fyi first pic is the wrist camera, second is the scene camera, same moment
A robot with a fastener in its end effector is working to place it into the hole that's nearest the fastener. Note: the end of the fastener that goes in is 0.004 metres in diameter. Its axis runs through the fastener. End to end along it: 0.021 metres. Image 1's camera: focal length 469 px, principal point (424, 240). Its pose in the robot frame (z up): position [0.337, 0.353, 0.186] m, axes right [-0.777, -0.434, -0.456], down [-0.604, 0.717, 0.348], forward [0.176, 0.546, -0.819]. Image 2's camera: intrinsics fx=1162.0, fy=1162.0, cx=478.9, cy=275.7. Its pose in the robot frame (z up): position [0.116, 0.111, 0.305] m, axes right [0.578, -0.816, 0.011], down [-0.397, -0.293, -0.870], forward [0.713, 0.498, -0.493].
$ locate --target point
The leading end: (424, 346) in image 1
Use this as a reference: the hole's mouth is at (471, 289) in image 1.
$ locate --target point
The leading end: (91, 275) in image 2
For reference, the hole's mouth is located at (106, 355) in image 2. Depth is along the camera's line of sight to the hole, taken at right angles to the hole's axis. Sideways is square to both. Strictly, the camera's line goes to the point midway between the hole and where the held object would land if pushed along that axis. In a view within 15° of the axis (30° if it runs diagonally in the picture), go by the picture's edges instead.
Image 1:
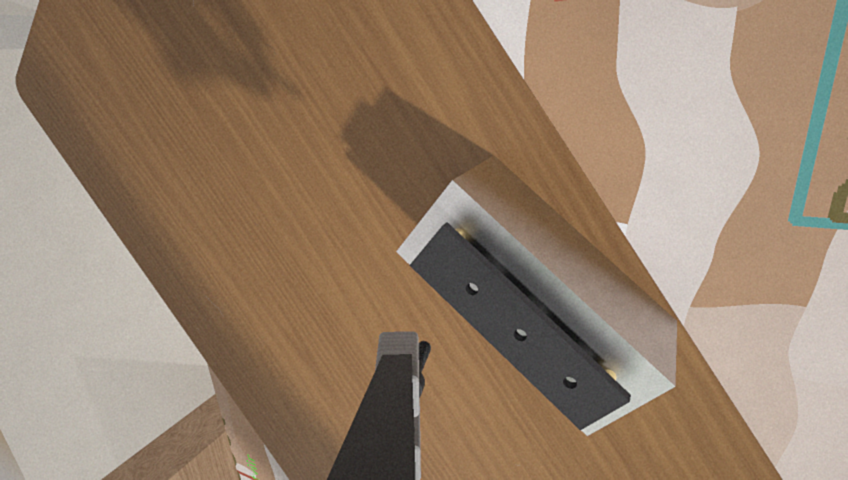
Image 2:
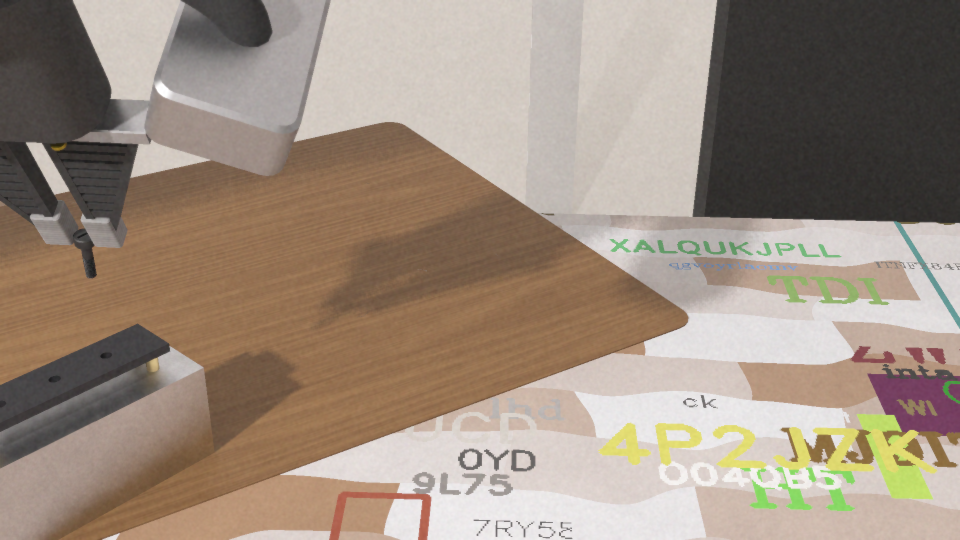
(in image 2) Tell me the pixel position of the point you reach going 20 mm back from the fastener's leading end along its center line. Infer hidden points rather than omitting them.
(84, 236)
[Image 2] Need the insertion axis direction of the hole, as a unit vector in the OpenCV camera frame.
[-0.01, 0.87, 0.49]
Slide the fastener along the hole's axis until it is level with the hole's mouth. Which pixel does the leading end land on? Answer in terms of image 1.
(473, 289)
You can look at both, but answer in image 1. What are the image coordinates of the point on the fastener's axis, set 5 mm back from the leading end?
(420, 355)
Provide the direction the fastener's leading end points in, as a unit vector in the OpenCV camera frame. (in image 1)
[0.21, -0.27, 0.94]
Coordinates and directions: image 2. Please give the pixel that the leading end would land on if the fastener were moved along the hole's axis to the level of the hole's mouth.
(105, 356)
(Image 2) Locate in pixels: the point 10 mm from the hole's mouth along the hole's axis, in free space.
(102, 333)
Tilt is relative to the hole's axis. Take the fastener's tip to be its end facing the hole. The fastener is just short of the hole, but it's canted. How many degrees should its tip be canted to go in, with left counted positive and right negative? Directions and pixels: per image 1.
-9°
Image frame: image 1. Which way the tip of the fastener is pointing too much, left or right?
It points too much to the left.
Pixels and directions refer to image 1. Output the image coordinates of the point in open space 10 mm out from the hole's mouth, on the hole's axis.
(460, 302)
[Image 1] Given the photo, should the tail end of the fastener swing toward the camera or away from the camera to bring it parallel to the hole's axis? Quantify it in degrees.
away, 14°
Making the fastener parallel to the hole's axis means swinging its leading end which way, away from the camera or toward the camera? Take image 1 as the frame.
toward
